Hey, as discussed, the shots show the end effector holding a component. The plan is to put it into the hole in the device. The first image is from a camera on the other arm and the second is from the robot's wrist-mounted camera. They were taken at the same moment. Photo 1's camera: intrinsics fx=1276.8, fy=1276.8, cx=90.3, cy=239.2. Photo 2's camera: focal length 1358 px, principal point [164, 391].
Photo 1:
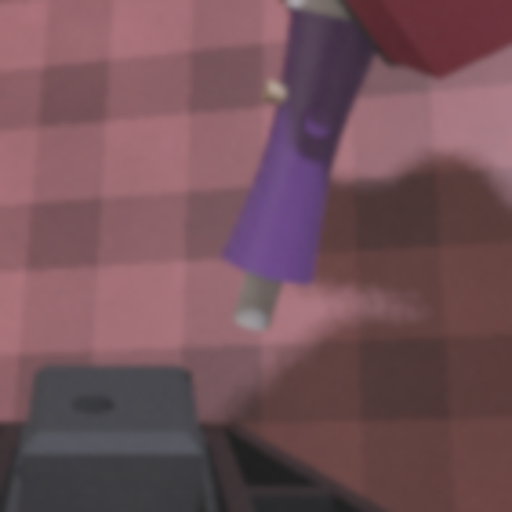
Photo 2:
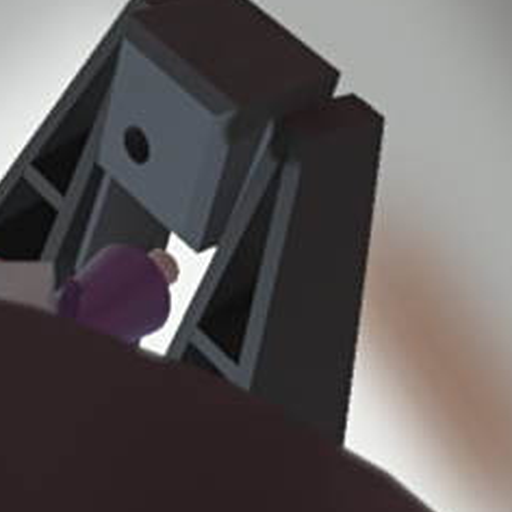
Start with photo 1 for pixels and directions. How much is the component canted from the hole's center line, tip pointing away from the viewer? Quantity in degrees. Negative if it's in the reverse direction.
-7
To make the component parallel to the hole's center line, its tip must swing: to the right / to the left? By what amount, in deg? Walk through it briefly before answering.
Tip at [250, 324]
30 mm back along its center line: [337, 24]
If it were straight, that would be at [262, 17]
The difference has a component of 78.3 px to the right
At about 10.92 px/mm, that's 78.3 / 10.92 = 7.2 mm
Its rear end leans asin(7.2 / 30) = 14° that way, so its tip points to the left
Answer: right, 14°
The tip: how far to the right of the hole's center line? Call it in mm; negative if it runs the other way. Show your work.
Tip at [250, 324], hole at [92, 404]
Gap along the axis ≈ 9.1 mm
Pushed straight in, it lands at [247, 408]
Its miss has a component of 155.1 px to the right
Scale that way ≈ 9.93 px/mm
Offset = 155.1 / 9.93 = 15.6 mm
Answer: 15.6
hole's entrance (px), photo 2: [136, 144]
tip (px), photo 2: [164, 266]
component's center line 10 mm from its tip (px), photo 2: [104, 307]
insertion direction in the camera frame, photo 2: [0.75, -0.37, 0.55]
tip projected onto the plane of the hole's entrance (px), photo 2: [231, 238]
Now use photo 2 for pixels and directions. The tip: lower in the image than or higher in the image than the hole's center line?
lower
